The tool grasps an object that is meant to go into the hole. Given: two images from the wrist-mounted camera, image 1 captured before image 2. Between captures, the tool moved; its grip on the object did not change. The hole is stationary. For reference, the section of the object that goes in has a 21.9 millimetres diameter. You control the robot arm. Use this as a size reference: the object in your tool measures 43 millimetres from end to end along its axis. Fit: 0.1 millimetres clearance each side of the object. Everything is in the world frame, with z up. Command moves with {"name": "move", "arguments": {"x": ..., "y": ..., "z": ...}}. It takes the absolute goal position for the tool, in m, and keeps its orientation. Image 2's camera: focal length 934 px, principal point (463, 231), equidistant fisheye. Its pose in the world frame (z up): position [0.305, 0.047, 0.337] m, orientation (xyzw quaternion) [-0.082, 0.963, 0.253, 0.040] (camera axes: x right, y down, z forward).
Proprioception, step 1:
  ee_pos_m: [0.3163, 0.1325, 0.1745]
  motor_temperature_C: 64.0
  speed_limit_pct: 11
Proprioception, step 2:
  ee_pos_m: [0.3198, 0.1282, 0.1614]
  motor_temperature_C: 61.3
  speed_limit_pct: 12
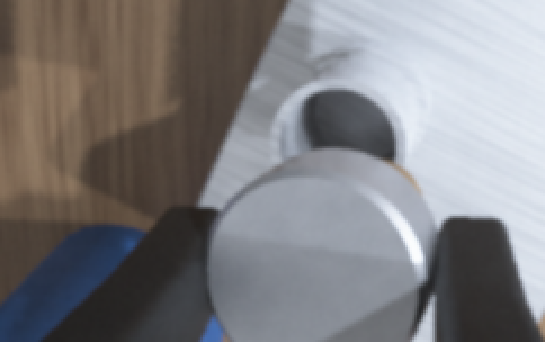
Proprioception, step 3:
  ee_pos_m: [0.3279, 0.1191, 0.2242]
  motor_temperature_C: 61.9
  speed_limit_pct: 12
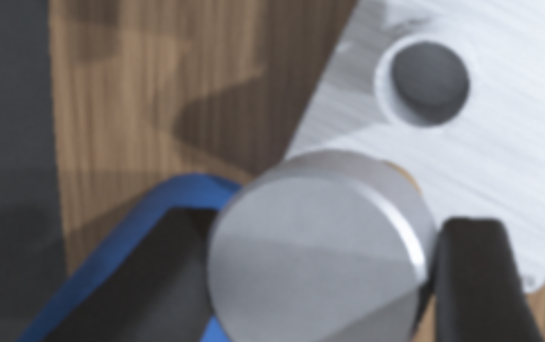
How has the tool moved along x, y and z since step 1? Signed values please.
[0.0116, -0.0134, 0.0497]
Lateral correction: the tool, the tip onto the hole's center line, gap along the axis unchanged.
{"name": "move", "arguments": {"x": 0.3246, "y": 0.1071, "z": 0.2210}}
